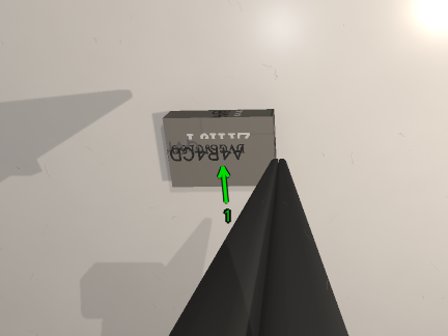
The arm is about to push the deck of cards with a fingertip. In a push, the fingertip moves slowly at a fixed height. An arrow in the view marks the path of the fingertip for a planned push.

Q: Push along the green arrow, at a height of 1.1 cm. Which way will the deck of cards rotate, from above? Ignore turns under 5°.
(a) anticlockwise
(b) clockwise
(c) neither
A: c
